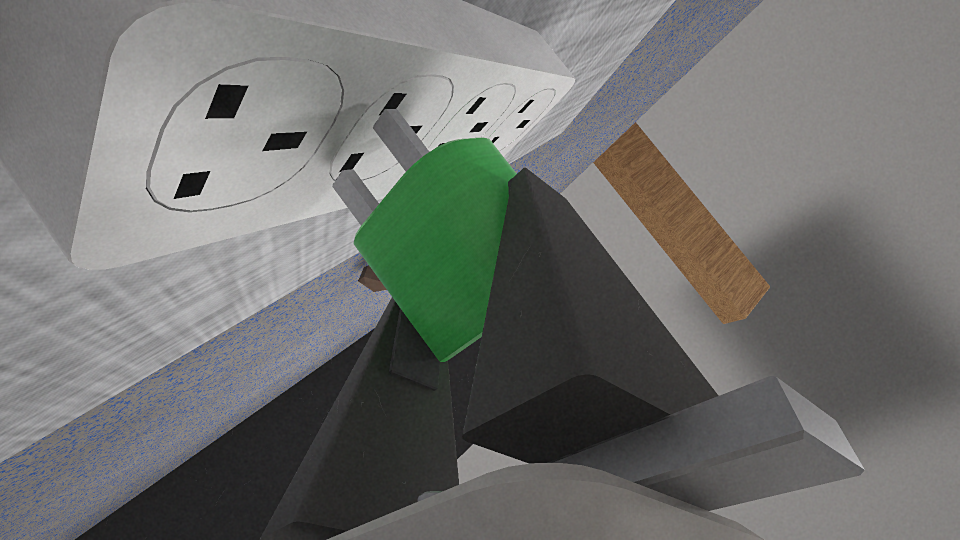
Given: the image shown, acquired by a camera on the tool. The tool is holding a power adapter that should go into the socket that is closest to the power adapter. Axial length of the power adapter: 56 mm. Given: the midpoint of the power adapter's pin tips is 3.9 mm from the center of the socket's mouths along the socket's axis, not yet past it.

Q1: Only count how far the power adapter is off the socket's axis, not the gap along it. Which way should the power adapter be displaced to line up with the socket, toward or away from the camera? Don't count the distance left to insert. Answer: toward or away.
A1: away
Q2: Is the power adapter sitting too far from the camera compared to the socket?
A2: No
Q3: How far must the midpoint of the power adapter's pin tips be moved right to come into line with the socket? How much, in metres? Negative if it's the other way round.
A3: +0.0039
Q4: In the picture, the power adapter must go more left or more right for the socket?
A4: More right
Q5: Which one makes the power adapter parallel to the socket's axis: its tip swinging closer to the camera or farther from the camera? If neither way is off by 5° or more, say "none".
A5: none
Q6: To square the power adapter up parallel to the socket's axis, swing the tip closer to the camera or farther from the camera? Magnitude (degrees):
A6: Closer, 1°
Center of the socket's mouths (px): [393, 133]
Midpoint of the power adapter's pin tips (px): [385, 146]
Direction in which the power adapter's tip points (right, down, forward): [-0.60, -0.80, 0.08]
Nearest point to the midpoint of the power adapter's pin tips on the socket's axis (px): [401, 143]
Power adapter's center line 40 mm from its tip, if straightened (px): [474, 261]
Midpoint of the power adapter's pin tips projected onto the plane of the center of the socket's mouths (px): [377, 135]
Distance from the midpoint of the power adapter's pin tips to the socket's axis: 0.0066 m
